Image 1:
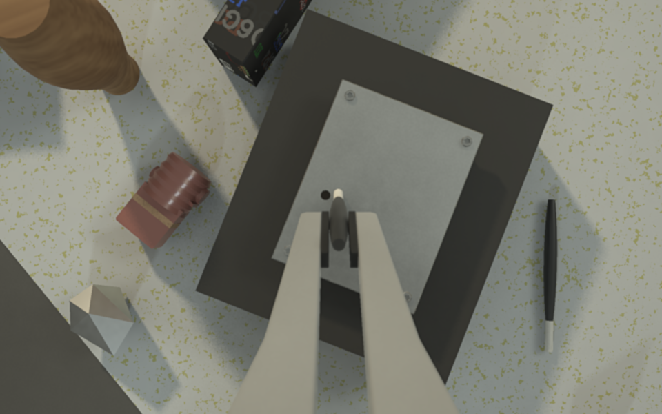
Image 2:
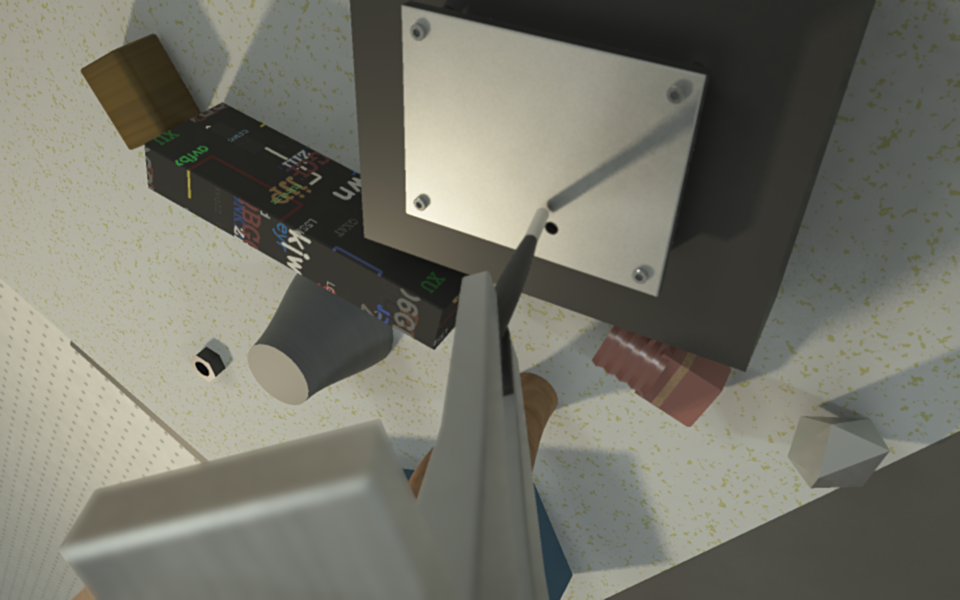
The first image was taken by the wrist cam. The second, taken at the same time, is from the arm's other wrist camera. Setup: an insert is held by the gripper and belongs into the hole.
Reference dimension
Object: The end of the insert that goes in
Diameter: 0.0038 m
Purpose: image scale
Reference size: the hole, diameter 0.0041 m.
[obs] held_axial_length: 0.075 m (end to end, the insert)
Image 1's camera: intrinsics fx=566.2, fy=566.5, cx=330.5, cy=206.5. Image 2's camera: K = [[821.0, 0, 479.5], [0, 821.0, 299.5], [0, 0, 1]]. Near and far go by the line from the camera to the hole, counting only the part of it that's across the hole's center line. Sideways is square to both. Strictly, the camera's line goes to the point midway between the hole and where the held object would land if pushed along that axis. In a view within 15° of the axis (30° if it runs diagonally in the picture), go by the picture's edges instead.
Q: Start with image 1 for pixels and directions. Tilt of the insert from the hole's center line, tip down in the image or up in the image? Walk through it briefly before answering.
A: Tip at [338, 193]
50 mm back along its center line: [338, 222]
If it were straight, that would be at [340, 186]
The difference has a component of 36.6 px down in the image
At about 3.14 px/mm, that's 36.6 / 3.14 = 11.7 mm
Its back end leans asin(11.7 / 50) = 14° that way, so its tip points up in the image
Answer: Up

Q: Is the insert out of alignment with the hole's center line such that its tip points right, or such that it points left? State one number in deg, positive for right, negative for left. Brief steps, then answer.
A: Tip at [338, 193]
50 mm back along its center line: [338, 222]
If it were straight, that would be at [340, 186]
The difference has a component of 1.8 px left
At about 3.14 px/mm, that's 1.8 / 3.14 = 0.6 mm
Its back end leans asin(0.6 / 50) = 1° that way, so its tip points right
Answer: +1

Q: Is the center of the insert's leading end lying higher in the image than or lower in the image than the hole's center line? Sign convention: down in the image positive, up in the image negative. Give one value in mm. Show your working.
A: Tip at [338, 193], hole at [325, 195]
Gap along the axis ≈ 1.4 mm
Pushed straight in, it lands at [338, 193]
Its miss has a component of 1.4 px up in the image
Scale that way ≈ 2.45 px/mm
Offset = 1.4 / 2.45 = 0.6 mm
Answer: -0.6

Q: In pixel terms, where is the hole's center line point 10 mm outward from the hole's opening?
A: [325, 194]

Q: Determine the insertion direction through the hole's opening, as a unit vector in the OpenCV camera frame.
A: [0.00, 0.02, 1.00]

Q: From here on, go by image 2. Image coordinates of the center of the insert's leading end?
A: [542, 213]

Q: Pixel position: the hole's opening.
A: [551, 228]

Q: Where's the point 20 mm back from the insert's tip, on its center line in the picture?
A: [526, 249]

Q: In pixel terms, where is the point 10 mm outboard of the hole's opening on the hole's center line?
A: [535, 246]

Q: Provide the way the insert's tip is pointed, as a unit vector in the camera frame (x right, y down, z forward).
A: [0.26, -0.54, 0.80]

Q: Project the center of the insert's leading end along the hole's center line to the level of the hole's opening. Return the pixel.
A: [544, 211]

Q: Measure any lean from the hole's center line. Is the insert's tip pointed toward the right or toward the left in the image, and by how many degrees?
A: Toward the left, 9°

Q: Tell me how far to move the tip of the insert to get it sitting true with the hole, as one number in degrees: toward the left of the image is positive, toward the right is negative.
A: -9°

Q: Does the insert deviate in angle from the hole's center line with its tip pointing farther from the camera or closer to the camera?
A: Farther

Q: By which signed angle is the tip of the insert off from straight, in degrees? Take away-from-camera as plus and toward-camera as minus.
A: +10°
